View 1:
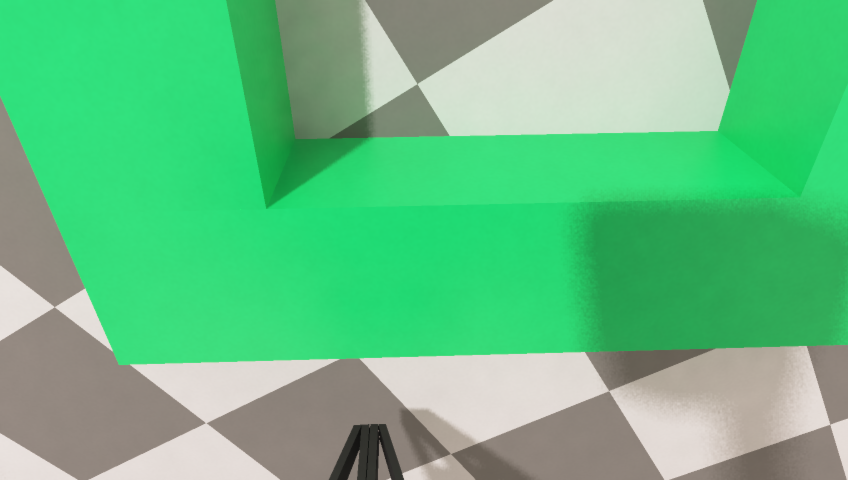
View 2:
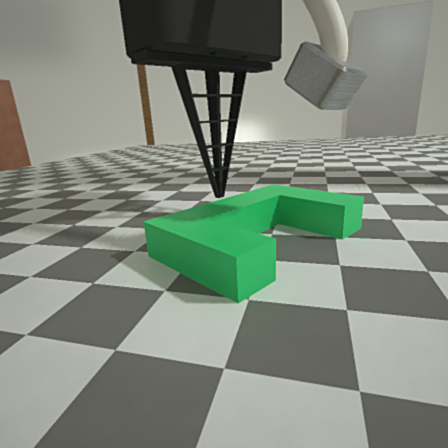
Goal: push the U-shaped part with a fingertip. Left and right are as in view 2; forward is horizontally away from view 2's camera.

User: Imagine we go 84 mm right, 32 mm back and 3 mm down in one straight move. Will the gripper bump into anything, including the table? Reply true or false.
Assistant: true
